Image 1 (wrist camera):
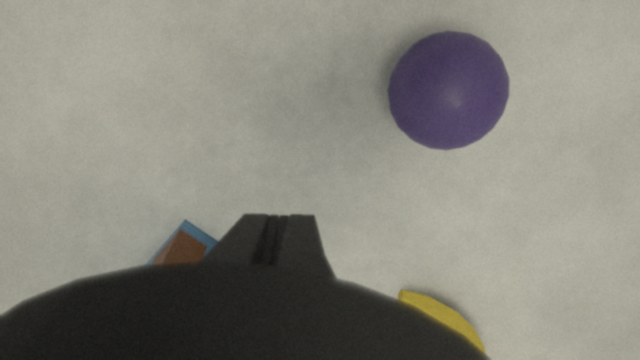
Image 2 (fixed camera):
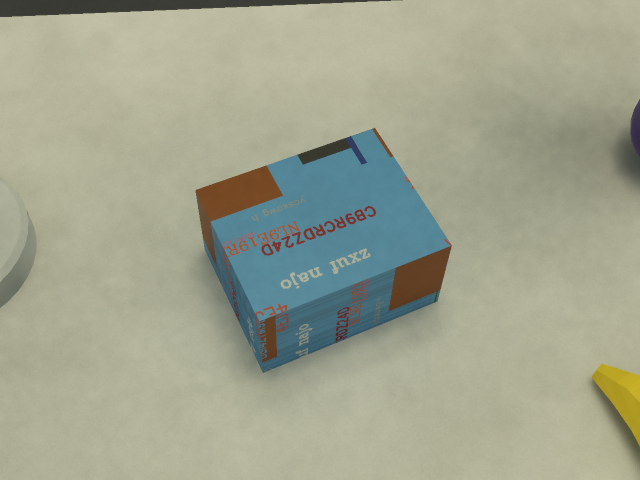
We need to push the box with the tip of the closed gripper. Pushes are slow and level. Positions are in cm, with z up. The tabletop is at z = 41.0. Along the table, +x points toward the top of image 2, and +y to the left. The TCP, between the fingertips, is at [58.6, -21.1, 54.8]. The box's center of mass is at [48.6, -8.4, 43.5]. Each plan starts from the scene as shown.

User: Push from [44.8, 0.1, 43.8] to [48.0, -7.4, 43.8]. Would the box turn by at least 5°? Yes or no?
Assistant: No

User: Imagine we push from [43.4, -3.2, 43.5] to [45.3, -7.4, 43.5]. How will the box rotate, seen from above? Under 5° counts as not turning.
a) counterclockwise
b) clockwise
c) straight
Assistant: a

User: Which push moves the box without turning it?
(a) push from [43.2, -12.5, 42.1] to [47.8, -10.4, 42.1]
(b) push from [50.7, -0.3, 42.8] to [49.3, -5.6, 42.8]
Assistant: (b)

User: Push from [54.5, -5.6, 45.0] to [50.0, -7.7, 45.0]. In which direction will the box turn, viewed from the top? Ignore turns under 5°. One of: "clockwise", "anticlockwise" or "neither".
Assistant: neither

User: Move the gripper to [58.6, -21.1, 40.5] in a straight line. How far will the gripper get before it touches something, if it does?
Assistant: About 13.9 cm

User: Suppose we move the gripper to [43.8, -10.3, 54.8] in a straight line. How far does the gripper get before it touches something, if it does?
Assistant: All the way
